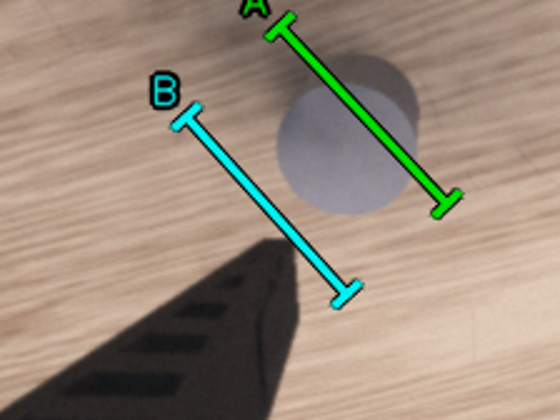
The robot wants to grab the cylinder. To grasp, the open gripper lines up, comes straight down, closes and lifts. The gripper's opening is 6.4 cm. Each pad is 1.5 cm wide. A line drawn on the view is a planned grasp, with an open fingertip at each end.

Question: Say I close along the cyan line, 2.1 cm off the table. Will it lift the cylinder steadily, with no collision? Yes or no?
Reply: No
